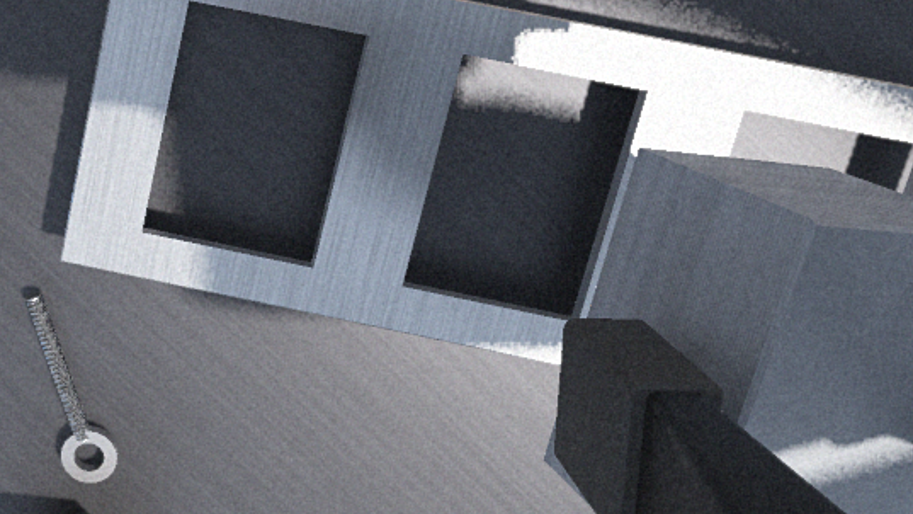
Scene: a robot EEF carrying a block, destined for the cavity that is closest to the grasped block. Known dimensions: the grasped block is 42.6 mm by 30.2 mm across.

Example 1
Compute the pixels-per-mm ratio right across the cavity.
5.4
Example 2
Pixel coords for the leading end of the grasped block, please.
(682, 312)
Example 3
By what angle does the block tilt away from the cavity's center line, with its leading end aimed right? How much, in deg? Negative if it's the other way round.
-17
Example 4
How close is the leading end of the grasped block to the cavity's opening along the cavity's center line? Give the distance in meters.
0.0521 m
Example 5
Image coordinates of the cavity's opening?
(521, 191)
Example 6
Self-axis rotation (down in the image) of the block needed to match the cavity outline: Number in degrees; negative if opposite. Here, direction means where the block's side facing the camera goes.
-1
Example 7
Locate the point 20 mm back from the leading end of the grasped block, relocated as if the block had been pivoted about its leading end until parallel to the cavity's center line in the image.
(792, 398)
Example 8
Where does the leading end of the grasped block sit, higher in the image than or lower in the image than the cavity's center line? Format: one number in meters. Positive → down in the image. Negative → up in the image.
-0.0007
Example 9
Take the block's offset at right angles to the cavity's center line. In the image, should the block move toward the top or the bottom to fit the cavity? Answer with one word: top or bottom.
bottom
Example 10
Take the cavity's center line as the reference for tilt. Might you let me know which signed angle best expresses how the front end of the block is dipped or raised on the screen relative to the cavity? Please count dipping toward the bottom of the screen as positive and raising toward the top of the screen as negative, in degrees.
-5°
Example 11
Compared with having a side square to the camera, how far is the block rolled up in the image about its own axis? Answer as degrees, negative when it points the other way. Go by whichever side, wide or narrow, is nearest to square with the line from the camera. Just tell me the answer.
-22
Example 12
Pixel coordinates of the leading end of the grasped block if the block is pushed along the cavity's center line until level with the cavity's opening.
(522, 187)
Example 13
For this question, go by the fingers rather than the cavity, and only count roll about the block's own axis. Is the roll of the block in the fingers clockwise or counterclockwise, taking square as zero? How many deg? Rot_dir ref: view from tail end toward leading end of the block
Clockwise, 11°
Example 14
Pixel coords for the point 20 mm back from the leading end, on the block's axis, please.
(841, 409)
